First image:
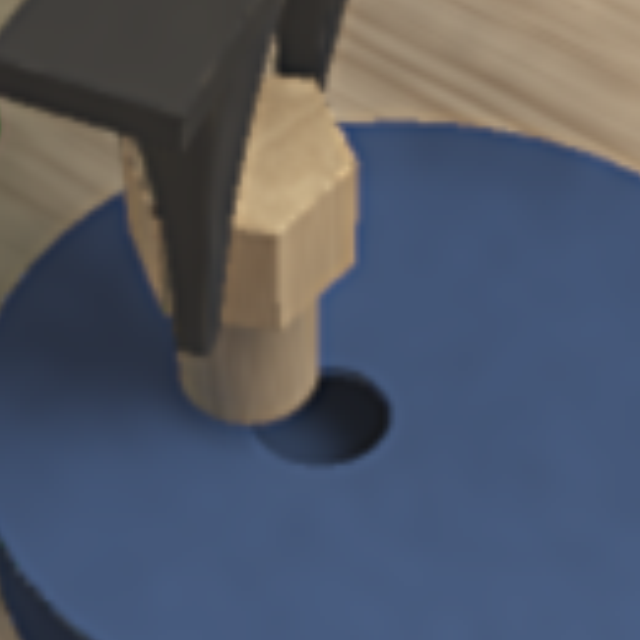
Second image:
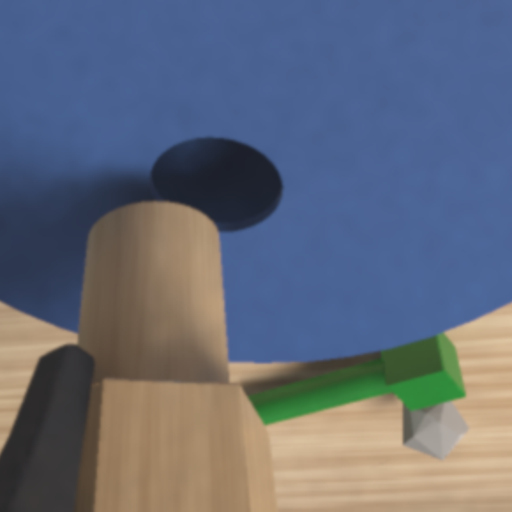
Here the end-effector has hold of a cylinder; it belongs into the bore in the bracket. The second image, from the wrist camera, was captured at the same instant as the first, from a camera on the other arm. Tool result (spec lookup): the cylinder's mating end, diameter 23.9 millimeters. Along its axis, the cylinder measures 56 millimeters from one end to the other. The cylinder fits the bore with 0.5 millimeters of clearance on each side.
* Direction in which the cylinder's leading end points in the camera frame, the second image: [-0.08, -0.66, 0.74]
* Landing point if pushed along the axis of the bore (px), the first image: [250, 397]

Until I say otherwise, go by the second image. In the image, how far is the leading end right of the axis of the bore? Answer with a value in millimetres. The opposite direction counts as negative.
-9.5
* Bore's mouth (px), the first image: [321, 414]
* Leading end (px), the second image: [154, 242]
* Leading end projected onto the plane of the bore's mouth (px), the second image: [160, 212]
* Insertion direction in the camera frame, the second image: [0.06, -0.60, 0.80]

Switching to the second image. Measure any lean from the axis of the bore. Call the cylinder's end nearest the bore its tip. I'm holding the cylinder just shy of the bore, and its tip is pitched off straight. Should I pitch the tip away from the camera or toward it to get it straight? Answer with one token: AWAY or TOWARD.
AWAY

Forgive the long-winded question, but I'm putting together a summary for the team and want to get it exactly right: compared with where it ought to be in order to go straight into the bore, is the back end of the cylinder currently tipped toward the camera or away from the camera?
Away

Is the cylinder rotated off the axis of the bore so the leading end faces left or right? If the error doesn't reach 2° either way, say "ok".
Left

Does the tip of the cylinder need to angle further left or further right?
Further right

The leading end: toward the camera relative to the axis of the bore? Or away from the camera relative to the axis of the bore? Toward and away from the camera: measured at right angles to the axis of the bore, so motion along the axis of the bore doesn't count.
Away

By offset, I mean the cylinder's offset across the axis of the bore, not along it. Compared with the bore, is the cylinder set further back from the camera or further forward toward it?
Further back
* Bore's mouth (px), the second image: [215, 187]
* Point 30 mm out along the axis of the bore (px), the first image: [318, 286]
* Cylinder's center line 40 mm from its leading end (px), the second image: [150, 487]
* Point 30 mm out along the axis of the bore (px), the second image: [198, 334]
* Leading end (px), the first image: [248, 367]
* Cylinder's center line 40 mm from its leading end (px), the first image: [240, 216]

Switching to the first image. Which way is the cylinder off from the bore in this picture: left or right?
left

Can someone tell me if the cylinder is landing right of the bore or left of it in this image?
It's landing left of it.
